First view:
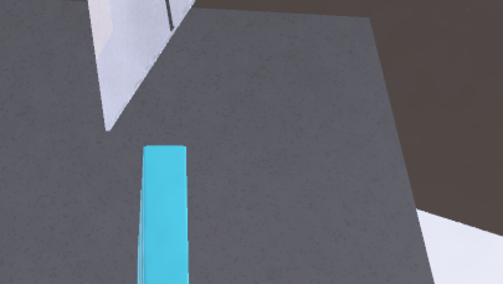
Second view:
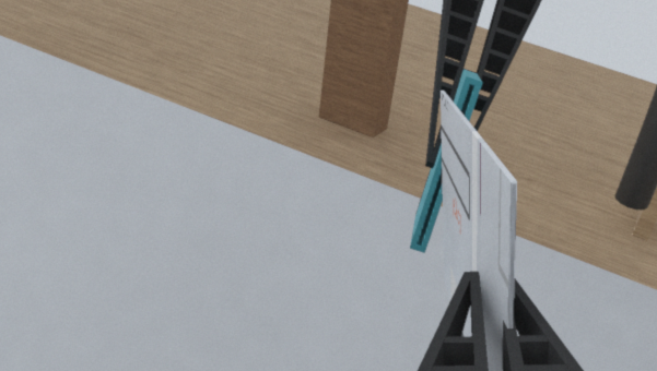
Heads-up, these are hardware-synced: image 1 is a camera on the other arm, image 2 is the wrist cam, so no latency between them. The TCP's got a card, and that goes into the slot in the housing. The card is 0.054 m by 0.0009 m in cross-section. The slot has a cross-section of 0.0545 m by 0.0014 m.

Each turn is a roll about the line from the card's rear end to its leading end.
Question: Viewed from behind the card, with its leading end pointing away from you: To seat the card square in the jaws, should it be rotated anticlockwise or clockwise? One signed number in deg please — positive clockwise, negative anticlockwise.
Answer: 0
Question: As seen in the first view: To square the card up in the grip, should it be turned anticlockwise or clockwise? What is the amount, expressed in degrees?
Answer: 0°
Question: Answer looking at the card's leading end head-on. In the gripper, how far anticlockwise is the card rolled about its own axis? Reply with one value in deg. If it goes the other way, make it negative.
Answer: 0
